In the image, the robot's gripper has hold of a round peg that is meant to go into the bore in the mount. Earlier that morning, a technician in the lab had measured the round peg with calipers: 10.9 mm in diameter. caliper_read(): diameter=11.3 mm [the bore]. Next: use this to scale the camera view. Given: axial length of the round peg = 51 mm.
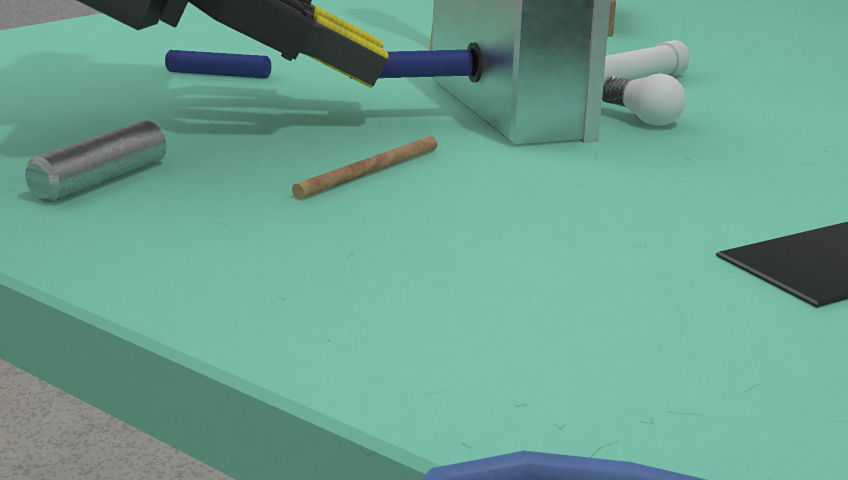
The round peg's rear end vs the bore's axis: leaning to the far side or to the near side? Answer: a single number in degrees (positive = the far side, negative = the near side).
9
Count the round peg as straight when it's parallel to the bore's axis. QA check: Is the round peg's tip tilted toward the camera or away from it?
The tip is tilted 9° toward the camera.
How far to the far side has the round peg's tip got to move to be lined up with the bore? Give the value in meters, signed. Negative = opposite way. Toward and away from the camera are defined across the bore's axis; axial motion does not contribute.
0.0002
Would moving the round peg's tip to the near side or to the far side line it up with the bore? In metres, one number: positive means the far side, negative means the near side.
0.0002
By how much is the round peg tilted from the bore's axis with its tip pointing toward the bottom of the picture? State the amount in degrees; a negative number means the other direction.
2
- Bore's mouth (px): (472, 62)
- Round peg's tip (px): (470, 62)
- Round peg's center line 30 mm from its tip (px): (399, 64)
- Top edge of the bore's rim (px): (471, 48)
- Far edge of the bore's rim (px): (467, 62)
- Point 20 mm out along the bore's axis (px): (426, 65)
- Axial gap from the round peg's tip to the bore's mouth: 0.0008 m
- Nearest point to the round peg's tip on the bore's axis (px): (470, 62)
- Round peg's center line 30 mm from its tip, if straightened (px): (401, 66)
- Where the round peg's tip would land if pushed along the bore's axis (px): (472, 62)
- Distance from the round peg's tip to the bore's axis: 0.0002 m
